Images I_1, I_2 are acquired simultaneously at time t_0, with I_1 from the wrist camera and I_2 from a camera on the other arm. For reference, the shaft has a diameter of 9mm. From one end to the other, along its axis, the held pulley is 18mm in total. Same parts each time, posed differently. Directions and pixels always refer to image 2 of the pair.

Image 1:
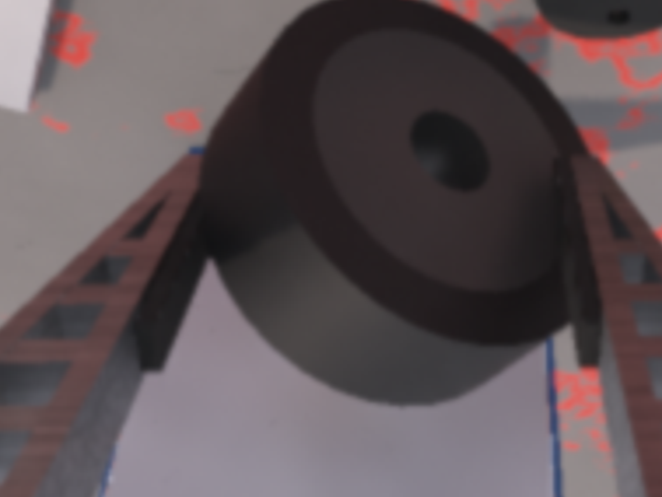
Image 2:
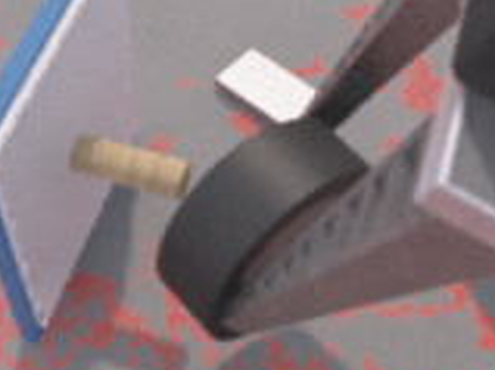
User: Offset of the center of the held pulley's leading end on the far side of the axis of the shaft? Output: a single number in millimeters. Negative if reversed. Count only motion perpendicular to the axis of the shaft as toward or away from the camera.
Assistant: -6.2
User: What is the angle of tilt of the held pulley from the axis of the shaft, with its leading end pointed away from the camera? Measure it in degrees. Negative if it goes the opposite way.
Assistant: 18
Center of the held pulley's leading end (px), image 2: (243, 203)
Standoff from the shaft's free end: 15.4 mm

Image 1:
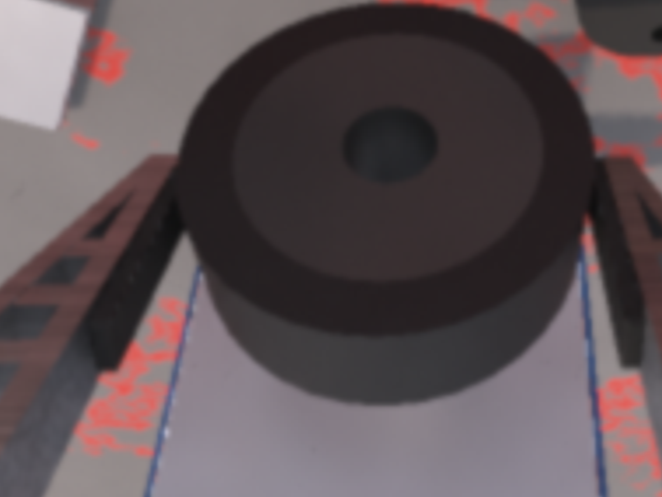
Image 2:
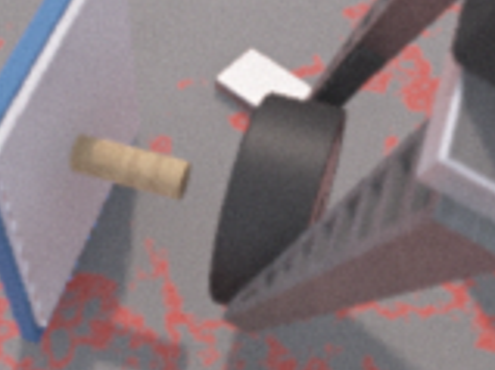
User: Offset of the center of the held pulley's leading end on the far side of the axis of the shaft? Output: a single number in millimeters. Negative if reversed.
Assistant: 0.0
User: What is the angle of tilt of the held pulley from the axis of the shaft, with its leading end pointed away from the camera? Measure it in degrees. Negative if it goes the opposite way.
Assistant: 0
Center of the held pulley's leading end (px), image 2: (241, 196)
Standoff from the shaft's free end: 13.7 mm

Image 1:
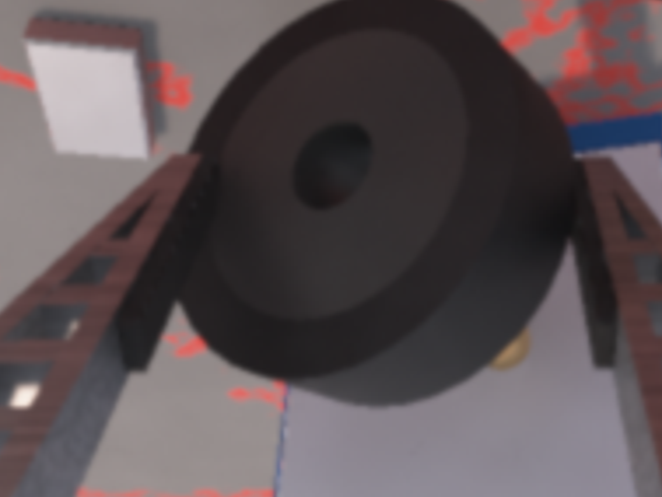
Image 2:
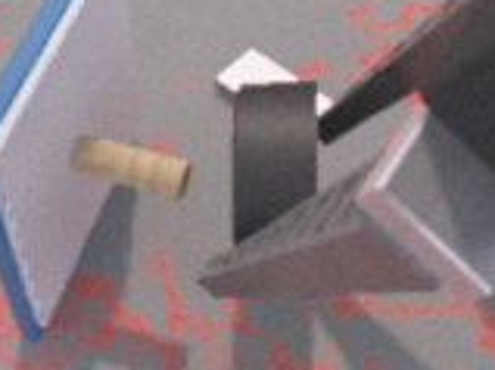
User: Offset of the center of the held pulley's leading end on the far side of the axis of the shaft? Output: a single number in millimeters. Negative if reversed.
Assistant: 6.1
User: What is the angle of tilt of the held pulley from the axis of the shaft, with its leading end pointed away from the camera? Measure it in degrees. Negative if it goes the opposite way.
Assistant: -4
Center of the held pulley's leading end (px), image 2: (240, 189)
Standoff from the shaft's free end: 12.1 mm

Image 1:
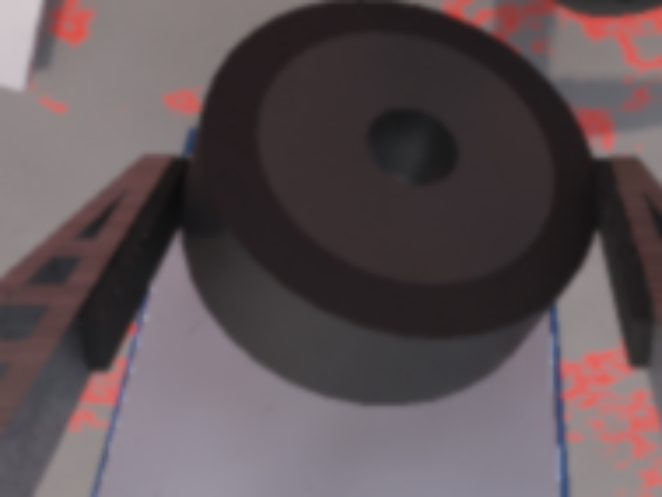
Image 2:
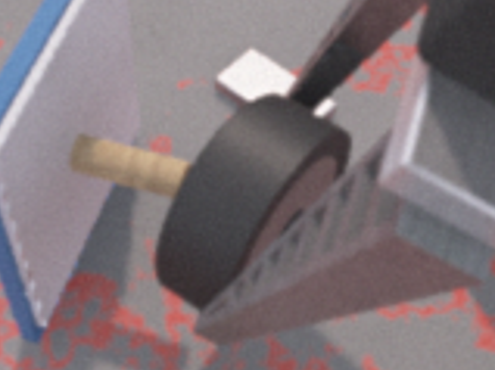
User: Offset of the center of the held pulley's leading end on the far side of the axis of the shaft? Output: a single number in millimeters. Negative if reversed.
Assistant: -6.6
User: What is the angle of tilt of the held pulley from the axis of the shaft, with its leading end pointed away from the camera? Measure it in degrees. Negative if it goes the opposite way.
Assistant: 10
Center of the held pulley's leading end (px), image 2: (221, 190)
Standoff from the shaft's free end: 10.0 mm
